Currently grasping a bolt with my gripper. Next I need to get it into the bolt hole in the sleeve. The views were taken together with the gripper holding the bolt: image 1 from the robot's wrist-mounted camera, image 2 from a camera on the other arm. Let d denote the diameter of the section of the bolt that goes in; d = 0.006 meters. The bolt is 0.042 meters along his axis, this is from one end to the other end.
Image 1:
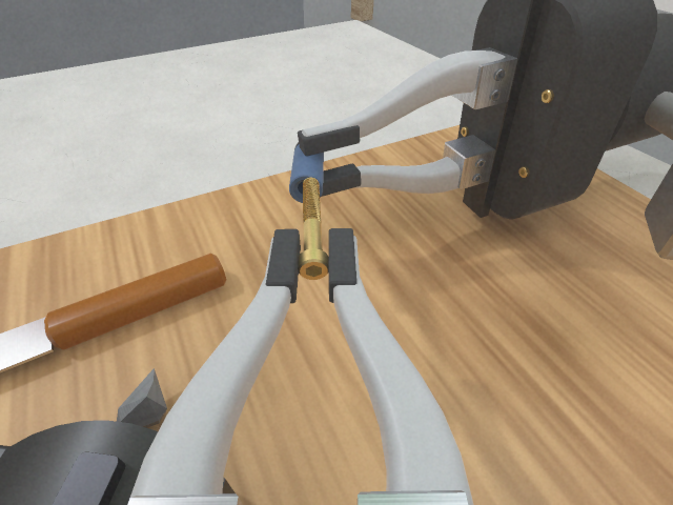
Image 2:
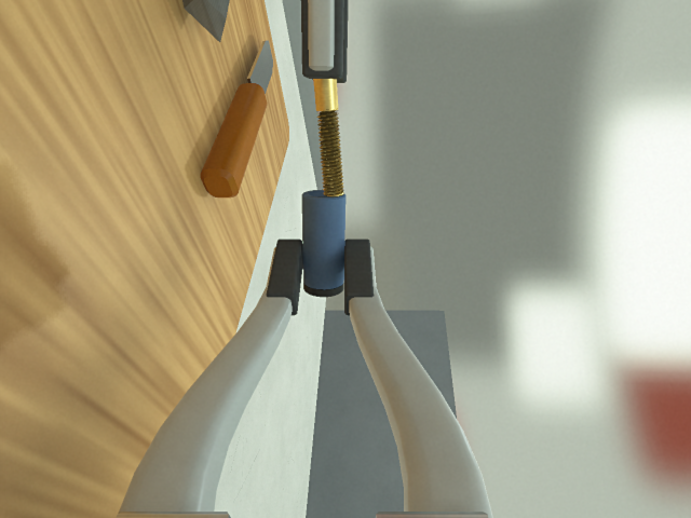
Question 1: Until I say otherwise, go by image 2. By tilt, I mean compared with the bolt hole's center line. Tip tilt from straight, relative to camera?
2.6° away from the camera.
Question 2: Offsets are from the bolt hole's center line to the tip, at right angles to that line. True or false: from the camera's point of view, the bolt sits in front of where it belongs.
True
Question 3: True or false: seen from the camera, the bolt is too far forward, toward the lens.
True
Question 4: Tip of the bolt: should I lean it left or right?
Left.
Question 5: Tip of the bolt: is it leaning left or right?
Right.
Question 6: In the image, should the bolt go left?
Yes
